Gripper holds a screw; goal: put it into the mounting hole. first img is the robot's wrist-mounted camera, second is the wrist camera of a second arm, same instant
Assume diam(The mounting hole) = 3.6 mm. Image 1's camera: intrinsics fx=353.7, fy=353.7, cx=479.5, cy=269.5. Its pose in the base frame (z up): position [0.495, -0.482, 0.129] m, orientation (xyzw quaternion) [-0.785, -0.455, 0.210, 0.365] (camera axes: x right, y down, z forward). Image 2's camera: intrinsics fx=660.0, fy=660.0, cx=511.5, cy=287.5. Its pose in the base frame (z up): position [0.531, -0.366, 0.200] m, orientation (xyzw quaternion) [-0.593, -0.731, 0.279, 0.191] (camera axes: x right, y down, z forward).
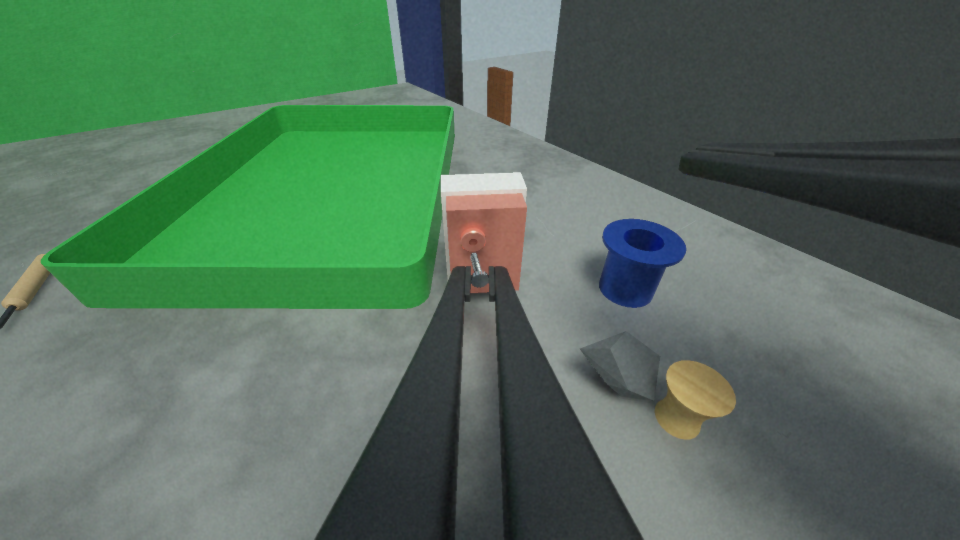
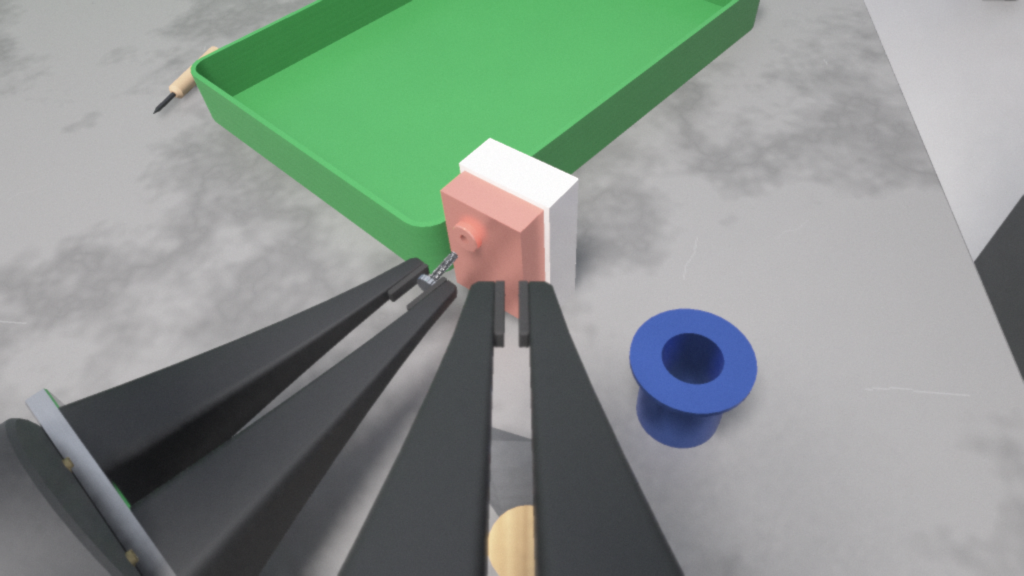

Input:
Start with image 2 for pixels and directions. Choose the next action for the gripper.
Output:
Swing the screw's tail end 4° toward the top of the picture and 3° to the far side, pivoting on its tip. Move the screw 1.6 mm toward the top of the picture and 2.6 mm to the near side. Then guide it straight in.
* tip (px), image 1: (473, 255)
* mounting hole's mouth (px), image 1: (473, 242)
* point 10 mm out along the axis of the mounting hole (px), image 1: (474, 256)
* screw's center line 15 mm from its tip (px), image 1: (479, 279)
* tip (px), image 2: (454, 254)
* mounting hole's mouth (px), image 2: (464, 239)
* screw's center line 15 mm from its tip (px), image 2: (427, 284)
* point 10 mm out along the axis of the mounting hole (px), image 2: (444, 257)
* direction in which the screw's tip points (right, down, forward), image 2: [0.54, -0.67, 0.51]
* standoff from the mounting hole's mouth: 5.1 mm
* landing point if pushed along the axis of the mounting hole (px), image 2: (464, 245)
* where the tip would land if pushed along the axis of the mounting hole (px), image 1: (472, 248)
